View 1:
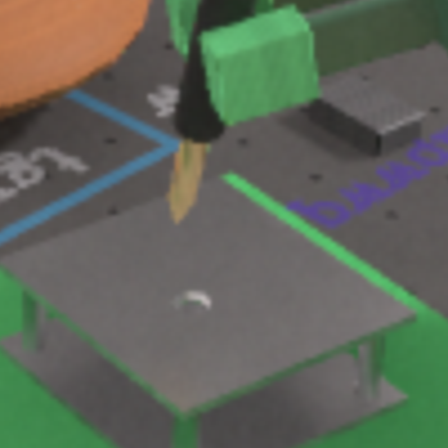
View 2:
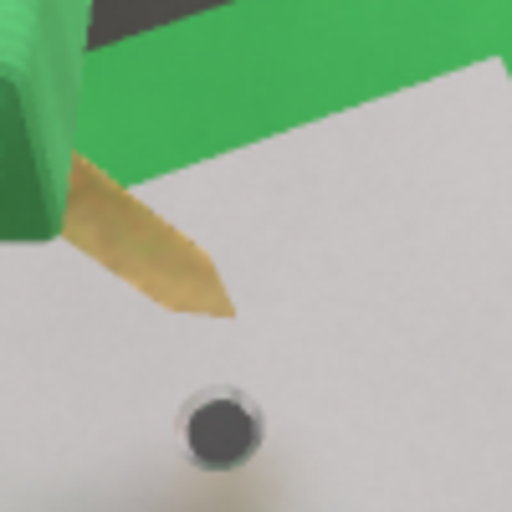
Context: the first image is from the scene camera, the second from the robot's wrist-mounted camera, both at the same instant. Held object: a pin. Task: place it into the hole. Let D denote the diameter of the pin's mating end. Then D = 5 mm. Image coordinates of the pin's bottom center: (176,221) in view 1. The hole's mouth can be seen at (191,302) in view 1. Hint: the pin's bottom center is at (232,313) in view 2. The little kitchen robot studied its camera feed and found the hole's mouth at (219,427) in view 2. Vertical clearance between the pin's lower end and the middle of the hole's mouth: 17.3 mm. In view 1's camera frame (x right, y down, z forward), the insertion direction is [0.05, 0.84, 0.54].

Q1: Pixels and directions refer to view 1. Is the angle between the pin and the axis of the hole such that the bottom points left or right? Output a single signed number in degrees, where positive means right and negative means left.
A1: -6
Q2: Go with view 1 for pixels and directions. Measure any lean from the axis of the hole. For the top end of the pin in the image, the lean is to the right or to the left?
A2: right
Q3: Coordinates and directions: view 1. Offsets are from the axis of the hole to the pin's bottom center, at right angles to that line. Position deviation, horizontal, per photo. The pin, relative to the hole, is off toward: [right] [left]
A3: Left
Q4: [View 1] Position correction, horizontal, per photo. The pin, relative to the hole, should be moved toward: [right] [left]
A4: Right
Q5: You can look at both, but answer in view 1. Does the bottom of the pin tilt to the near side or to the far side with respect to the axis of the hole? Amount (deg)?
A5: 20 degrees to the far side
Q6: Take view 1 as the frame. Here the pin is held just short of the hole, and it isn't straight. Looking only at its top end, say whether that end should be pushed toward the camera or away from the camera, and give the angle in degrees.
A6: Away from the camera, 20°
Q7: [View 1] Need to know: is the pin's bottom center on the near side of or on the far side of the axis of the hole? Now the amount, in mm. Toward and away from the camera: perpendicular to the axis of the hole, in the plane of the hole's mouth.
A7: 1.6 mm to the far side
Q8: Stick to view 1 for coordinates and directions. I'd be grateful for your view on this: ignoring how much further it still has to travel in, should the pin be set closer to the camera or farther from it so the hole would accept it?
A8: closer
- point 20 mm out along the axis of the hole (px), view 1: (196,215)
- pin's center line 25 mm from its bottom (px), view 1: (194,140)
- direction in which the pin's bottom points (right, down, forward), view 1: [-0.01, 0.59, 0.81]
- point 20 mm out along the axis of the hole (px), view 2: (188,340)
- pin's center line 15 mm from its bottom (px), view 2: (129,239)
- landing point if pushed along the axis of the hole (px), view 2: (254,390)
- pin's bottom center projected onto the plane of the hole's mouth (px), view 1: (172,296)
